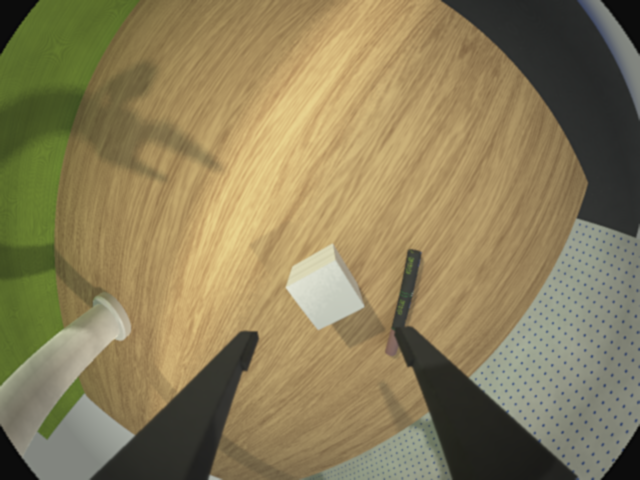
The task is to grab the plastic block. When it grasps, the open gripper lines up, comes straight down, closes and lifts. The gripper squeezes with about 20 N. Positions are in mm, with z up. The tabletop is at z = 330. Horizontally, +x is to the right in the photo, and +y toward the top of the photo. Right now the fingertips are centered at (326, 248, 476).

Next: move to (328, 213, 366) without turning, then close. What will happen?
It's held firmly, and lifts cleanly.

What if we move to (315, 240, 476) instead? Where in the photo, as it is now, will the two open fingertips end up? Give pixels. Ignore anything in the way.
(239, 344) and (369, 345)

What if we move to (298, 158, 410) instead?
(258, 362) and (327, 364)

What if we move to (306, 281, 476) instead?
(205, 268) and (355, 266)

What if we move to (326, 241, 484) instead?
(256, 355) and (396, 352)

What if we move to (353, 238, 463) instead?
(315, 335) and (429, 326)

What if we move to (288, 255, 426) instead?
(222, 275) and (314, 274)

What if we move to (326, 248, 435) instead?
(274, 294) and (376, 291)

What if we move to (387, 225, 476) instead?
(381, 367) and (479, 348)
